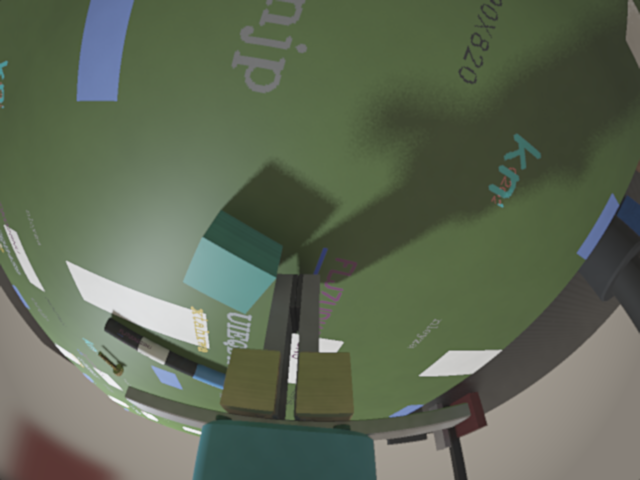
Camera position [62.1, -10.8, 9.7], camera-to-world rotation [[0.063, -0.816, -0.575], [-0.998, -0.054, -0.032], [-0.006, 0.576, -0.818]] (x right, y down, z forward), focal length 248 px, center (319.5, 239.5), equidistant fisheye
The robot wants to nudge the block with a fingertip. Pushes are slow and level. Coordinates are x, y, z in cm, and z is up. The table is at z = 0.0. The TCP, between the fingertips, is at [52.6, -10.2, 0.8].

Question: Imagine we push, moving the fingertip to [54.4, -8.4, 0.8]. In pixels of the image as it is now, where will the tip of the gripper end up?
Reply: [260, 260]

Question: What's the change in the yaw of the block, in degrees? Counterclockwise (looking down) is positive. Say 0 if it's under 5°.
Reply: 36
